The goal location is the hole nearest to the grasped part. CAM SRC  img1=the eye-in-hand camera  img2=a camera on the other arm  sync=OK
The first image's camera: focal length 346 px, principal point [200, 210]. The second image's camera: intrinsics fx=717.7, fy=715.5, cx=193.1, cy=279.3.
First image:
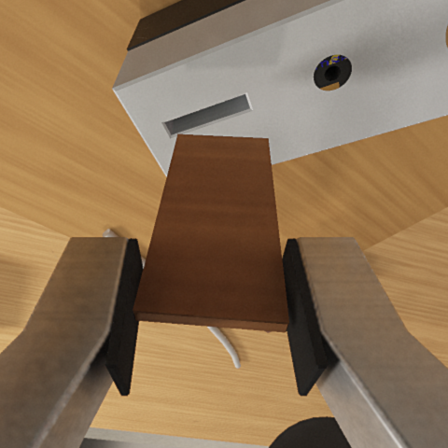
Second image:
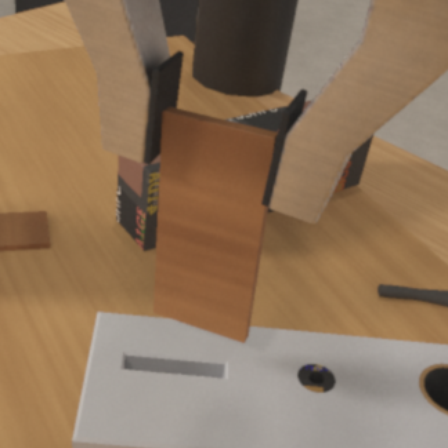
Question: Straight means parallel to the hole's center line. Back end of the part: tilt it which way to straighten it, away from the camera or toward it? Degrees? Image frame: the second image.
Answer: Toward the camera, 4°
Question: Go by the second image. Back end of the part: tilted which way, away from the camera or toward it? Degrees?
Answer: Away from the camera, 4°
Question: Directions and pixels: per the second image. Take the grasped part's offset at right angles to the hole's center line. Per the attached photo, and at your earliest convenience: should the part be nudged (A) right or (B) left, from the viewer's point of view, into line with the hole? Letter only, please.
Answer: B
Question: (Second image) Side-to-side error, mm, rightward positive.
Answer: 4.6 mm
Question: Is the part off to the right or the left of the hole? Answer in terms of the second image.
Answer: It's off to the right.
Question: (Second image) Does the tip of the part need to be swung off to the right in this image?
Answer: No.
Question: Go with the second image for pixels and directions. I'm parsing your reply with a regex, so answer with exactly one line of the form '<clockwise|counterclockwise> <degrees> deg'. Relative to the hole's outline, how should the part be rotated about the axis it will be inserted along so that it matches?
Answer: counterclockwise 22 deg
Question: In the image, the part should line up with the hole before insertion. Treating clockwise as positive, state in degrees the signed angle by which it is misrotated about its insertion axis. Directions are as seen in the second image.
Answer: +22°
